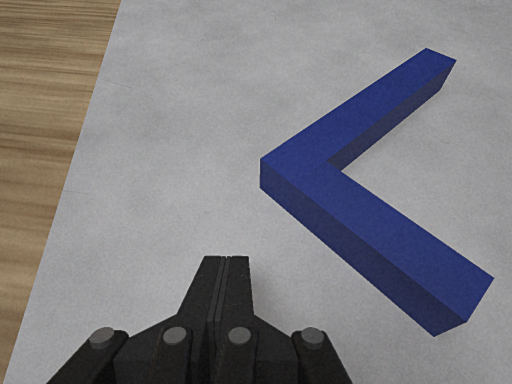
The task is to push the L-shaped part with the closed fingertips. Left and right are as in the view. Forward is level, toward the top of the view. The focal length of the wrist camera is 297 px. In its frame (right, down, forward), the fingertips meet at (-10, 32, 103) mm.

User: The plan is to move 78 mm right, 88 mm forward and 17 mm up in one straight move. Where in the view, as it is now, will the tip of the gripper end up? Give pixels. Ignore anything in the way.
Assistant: (396, 92)

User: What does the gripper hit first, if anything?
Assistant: The L-shaped part

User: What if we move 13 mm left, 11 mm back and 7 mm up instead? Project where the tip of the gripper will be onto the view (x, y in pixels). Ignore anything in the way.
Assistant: (182, 310)
